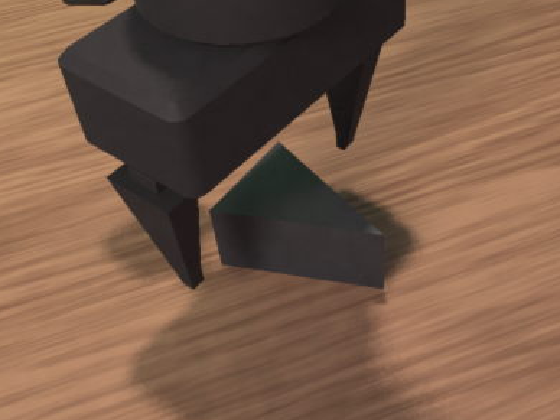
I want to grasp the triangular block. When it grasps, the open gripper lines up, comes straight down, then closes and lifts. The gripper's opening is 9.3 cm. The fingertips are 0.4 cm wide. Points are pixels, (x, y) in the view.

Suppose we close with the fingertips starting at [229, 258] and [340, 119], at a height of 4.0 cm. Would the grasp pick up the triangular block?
No
